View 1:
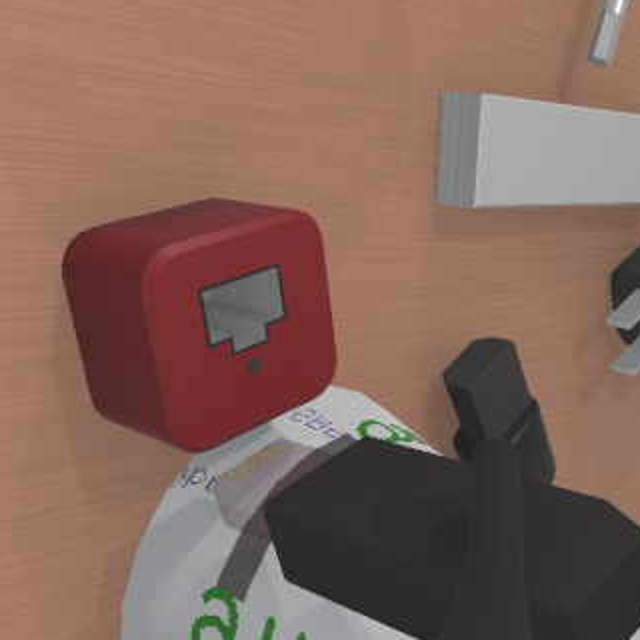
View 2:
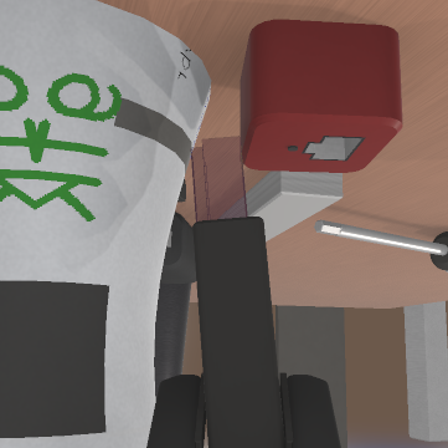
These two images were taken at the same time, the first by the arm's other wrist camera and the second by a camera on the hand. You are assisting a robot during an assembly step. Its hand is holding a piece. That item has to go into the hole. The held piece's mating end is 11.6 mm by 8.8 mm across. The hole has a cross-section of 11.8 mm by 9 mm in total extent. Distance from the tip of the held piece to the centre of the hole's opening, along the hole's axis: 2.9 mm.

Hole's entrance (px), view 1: (244, 304)
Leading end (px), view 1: (252, 479)
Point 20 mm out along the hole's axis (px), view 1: (356, 332)
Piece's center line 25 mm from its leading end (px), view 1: (384, 525)
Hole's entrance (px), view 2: (335, 149)
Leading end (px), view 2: (222, 149)
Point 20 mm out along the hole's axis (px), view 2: (338, 251)
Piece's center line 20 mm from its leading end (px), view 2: (231, 259)
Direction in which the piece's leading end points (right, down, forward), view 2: [-0.09, -0.98, 0.19]
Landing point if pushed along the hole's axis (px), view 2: (222, 134)
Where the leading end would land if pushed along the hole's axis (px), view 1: (238, 474)
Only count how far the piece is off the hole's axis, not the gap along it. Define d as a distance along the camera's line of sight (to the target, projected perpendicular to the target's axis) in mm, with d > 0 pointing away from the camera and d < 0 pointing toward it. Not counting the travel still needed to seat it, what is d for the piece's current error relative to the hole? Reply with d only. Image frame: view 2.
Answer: -9
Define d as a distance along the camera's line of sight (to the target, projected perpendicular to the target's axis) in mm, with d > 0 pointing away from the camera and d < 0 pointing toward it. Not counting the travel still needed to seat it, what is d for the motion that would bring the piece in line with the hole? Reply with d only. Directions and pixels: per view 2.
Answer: 9
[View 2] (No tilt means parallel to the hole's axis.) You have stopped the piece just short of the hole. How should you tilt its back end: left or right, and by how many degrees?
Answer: Left, 5.0°
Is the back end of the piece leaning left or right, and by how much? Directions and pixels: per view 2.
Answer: Right, 5.0°
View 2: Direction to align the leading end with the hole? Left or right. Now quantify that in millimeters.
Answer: 21 mm right
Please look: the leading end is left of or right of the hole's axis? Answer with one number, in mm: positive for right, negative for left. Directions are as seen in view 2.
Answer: -21
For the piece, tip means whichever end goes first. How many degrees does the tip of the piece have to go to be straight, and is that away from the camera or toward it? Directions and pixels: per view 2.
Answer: 1.8°, toward the camera
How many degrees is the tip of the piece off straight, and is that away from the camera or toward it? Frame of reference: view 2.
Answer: 1.8°, away from the camera
